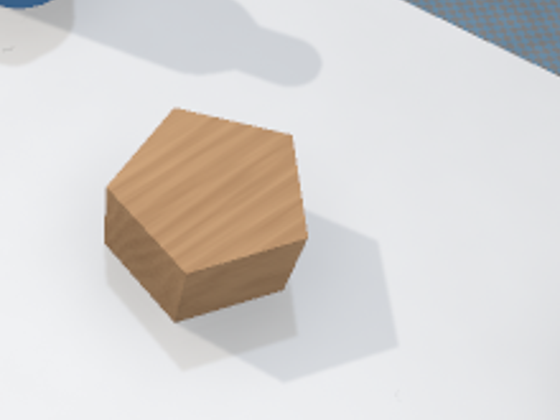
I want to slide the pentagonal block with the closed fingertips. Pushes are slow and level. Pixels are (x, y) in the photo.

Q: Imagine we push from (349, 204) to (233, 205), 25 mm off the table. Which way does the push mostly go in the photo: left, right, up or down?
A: left

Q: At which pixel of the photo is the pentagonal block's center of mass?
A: (205, 215)

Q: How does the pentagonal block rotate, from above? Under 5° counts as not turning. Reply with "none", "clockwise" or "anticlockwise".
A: none
